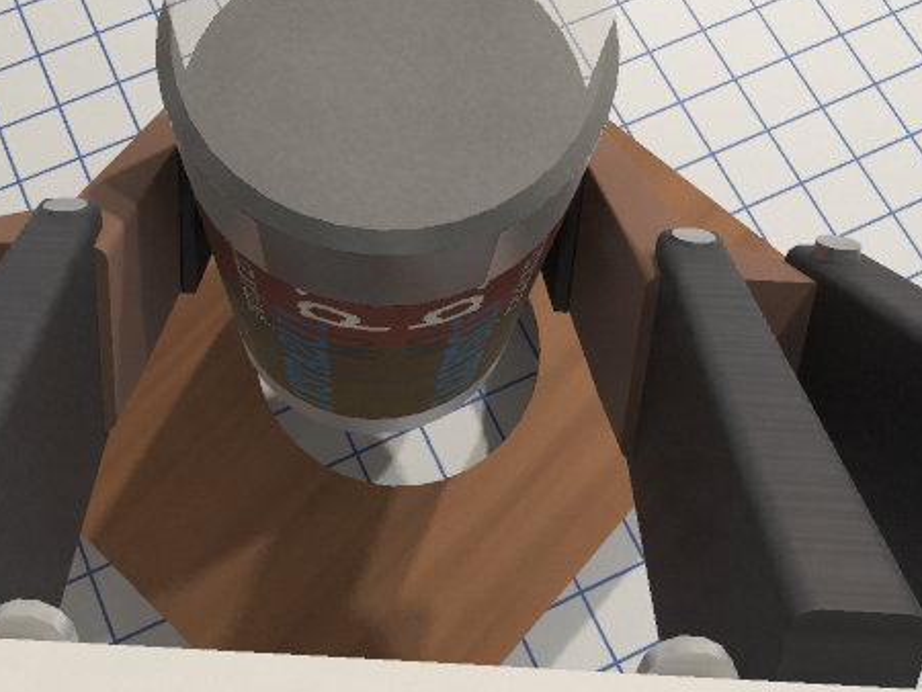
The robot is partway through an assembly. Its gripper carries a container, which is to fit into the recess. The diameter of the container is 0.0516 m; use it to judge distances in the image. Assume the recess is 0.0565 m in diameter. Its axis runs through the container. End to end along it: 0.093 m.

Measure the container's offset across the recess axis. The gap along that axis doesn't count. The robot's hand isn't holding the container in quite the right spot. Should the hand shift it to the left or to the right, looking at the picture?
It should shift it to the right.

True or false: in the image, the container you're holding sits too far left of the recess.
True

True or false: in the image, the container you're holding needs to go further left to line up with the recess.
False

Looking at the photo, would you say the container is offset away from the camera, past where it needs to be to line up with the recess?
Yes
